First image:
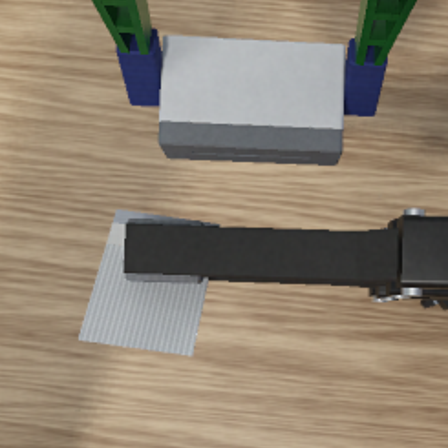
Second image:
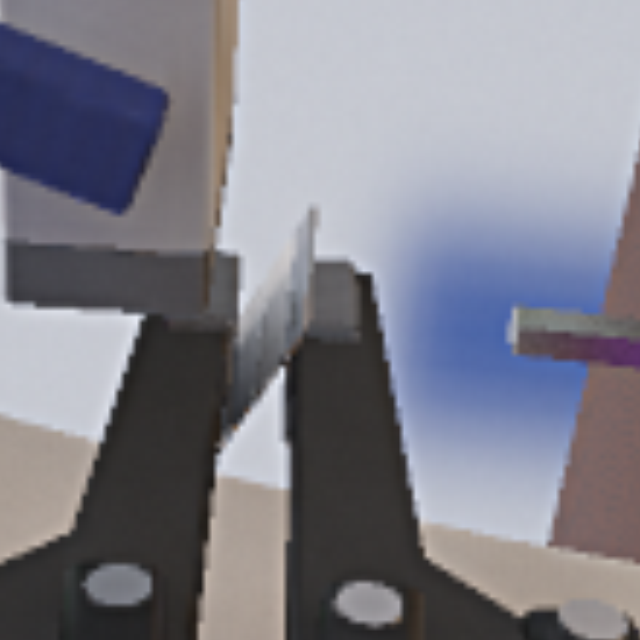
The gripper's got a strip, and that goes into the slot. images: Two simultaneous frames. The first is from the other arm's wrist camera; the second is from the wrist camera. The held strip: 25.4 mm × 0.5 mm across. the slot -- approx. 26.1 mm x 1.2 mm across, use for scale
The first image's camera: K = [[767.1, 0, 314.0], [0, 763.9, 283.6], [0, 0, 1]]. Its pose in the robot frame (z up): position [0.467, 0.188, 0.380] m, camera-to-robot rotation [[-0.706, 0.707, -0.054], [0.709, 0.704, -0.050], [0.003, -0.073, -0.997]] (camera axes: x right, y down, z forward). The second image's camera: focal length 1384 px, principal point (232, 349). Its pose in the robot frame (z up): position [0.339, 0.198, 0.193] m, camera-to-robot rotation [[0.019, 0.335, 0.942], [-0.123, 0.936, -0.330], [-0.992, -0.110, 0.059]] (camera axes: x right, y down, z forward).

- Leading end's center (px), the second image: (311, 262)
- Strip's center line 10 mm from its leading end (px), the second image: (263, 332)
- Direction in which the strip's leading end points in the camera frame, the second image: [0.48, -0.71, -0.52]
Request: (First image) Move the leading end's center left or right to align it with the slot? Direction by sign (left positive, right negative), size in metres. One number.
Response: -0.0187
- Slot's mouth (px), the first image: (251, 155)
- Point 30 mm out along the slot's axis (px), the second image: (127, 504)
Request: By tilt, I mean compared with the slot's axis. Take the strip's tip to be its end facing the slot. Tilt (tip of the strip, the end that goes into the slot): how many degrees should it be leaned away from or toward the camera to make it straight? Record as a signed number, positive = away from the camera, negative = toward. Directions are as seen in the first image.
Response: -26°
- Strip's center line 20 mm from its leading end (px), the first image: (150, 287)
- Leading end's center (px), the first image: (168, 217)
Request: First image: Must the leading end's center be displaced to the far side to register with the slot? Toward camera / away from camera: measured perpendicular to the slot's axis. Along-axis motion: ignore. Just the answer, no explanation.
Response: No
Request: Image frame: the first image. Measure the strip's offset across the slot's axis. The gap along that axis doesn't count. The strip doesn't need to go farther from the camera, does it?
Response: No, it doesn't.
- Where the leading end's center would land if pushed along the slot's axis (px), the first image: (170, 166)
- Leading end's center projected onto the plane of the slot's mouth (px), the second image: (321, 147)
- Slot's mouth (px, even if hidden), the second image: (133, 212)
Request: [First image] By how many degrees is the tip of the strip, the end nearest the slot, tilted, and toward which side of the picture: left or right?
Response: 9° to the right
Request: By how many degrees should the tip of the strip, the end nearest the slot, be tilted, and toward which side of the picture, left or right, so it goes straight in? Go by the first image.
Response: 9° to the left
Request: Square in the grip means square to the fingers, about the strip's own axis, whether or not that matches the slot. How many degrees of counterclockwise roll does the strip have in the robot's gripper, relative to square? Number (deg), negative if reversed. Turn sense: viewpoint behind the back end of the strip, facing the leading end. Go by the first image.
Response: +2
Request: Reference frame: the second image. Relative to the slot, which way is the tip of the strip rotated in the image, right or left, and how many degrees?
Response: Right, 26 degrees
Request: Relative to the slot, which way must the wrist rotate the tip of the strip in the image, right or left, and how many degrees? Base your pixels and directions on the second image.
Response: Left, 26 degrees
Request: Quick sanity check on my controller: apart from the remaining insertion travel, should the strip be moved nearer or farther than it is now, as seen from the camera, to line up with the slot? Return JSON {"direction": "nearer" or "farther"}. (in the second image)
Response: {"direction": "nearer"}
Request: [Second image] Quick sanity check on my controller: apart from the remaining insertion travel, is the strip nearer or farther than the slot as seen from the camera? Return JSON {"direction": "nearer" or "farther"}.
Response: {"direction": "farther"}
